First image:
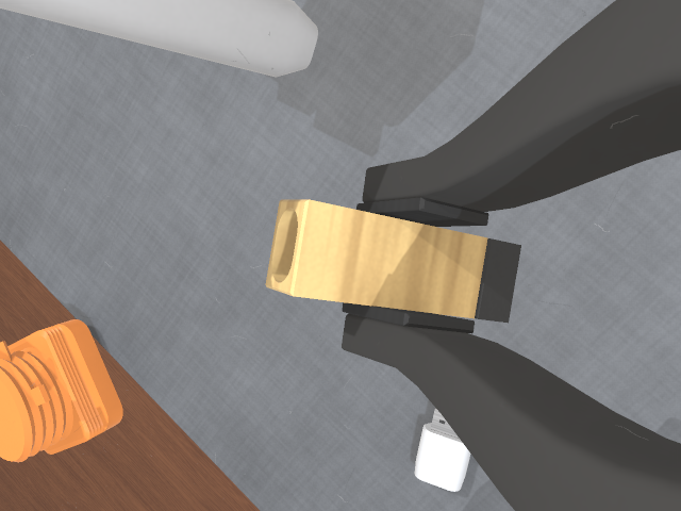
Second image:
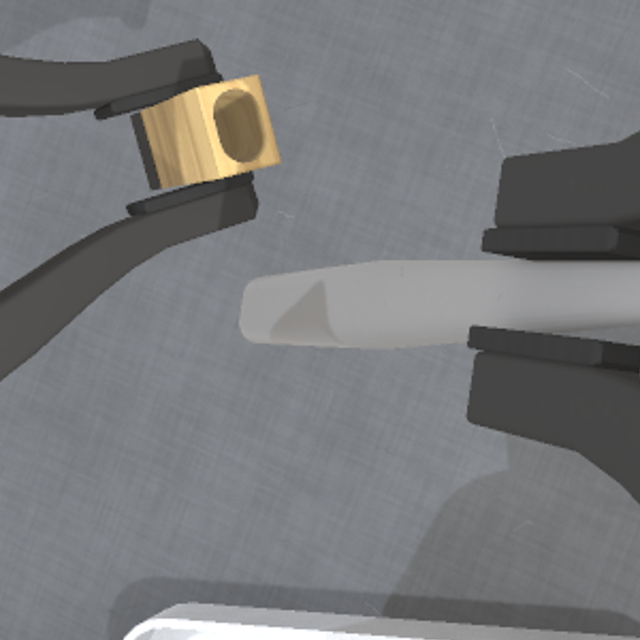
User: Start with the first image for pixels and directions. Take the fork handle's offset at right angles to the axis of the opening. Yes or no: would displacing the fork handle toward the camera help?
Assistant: No
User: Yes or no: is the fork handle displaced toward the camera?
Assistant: Yes
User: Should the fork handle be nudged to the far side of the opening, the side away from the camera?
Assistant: Yes
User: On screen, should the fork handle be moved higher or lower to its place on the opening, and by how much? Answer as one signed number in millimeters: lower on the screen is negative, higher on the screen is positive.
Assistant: -28.9 mm
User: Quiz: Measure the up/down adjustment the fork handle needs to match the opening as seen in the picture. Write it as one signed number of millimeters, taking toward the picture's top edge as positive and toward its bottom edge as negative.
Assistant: -28.9 mm
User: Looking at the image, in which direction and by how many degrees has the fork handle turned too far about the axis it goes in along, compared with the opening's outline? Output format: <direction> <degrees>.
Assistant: clockwise 25.6
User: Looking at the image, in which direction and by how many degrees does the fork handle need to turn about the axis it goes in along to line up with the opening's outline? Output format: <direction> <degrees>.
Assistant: counterclockwise 25.6
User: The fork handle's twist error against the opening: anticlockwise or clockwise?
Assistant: The twist error is clockwise.
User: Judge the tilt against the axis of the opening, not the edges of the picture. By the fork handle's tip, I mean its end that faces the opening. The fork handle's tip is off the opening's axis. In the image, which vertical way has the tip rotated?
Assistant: Up
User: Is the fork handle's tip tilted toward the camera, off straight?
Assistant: No.
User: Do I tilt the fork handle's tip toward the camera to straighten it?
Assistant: Yes.
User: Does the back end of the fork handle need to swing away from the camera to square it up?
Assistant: Yes
